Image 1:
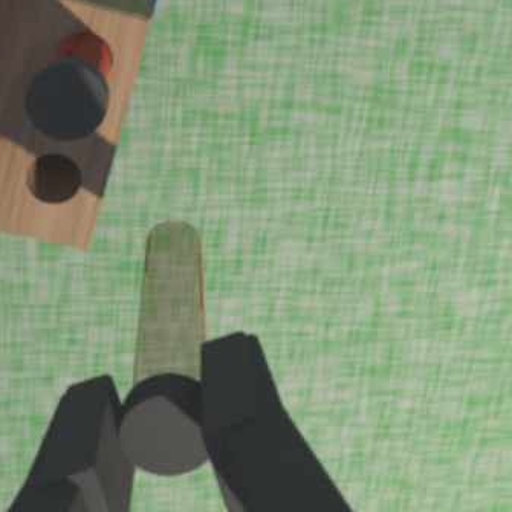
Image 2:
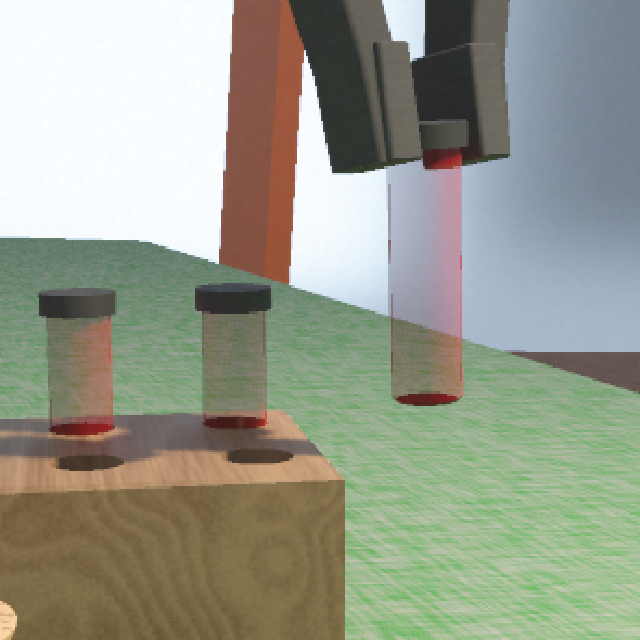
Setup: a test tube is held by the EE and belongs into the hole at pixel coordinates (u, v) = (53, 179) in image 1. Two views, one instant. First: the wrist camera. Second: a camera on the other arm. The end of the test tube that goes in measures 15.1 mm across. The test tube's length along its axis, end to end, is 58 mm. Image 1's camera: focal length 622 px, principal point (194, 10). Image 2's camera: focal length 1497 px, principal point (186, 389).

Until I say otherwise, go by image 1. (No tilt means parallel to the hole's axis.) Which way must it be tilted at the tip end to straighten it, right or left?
left

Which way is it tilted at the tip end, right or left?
right

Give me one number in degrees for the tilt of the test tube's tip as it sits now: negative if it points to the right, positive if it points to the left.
-2.1°

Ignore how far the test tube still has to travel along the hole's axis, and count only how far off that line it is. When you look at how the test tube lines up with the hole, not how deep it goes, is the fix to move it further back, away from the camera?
No

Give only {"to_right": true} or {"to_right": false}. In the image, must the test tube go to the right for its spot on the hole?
{"to_right": false}
